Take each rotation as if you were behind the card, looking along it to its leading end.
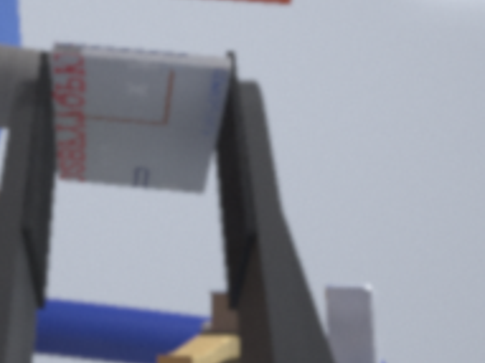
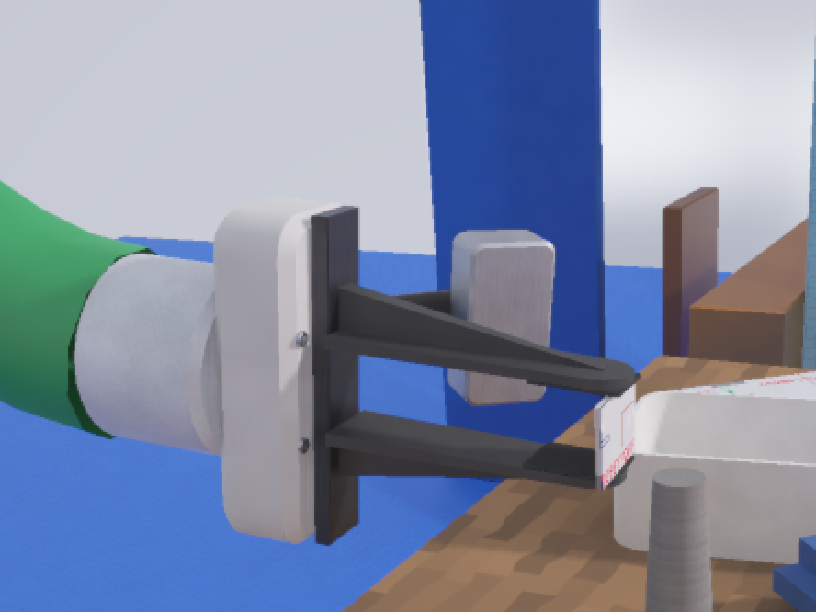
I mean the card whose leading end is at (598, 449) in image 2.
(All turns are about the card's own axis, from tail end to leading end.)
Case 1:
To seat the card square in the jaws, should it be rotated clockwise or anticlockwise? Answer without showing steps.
Anticlockwise
